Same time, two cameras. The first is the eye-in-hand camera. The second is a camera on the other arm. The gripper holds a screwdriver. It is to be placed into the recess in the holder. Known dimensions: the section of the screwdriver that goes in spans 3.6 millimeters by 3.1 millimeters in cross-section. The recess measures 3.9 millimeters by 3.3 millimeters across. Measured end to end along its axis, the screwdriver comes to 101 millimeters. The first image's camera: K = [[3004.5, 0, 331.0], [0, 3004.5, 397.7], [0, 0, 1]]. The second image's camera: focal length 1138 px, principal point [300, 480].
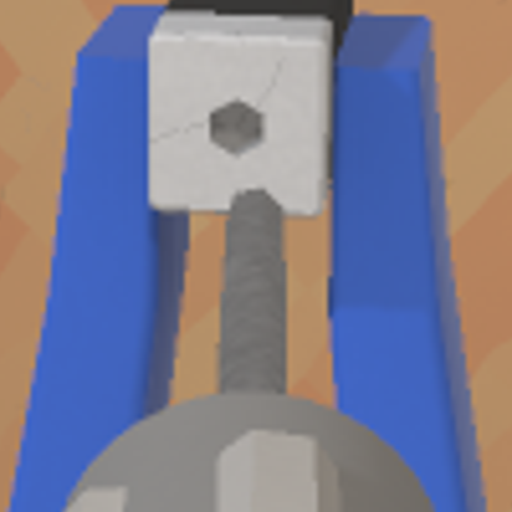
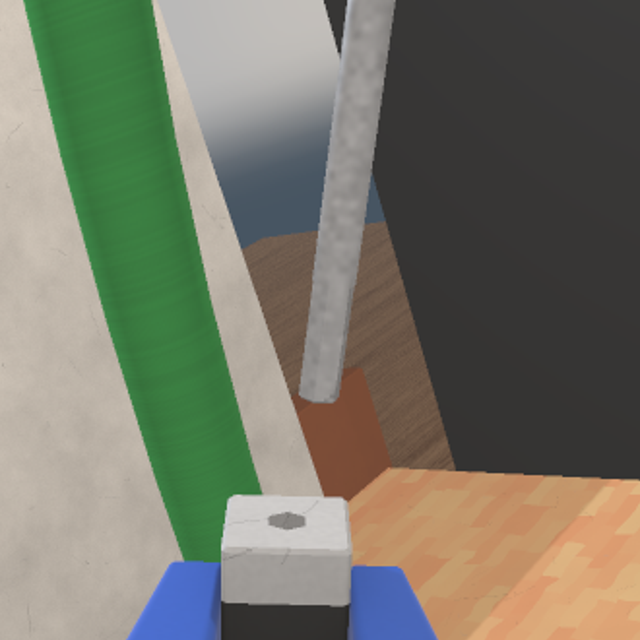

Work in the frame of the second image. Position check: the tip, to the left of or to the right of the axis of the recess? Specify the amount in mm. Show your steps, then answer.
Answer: Tip at [318, 398], recess at [287, 520]
Gap along the axis ≈ 12.2 mm
Pushed straight in, it lands at [314, 528]
Its miss has a component of 26.8 px to the right
Scale that way ≈ 11.15 px/mm
Offset = 26.8 / 11.15 = 2.4 mm
So: 2.4 mm right
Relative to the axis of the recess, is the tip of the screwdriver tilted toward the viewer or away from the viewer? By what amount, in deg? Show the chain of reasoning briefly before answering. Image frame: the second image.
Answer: If it were straight, the screwdriver would be seen about 71° from end-on
It's seen about 73° from end-on
Its rear end leans 73 - 71 = 2° away from the viewer, so its tip points toward the viewer
So: 2° toward
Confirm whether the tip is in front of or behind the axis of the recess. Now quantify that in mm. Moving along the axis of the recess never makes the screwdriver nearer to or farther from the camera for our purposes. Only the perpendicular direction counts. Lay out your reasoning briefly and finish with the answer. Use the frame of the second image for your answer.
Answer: The second image: tip at [318, 398], recess at [287, 520]
The first image: tip at [254, 213], recess at [236, 127]
Let g be the gap along the axis, d the offset away from the second image's camera, and s the offset to the right in the second image
s ≈ 2.4 mm
In the second image it looks 10.4 mm out along the axis: 0.91 g + 0.42 d - 0.01 s = 10.4
In the first image it looks 4.4 mm out along the axis: 0.31 g - 0.91 d - 0.29 s = 4.4
Solving: g = 12.1 mm, d = -1.5 mm
So: 1.5 mm in front
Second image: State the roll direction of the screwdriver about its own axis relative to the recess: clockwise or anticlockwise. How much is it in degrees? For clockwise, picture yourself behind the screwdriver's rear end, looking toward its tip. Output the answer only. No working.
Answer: 15° clockwise
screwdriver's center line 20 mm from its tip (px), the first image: [253, 320]
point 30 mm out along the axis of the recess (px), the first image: [179, 288]
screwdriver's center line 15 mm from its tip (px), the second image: [342, 220]
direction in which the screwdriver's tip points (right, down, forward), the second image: [-0.12, 0.93, 0.36]
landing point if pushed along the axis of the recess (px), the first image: [273, 152]
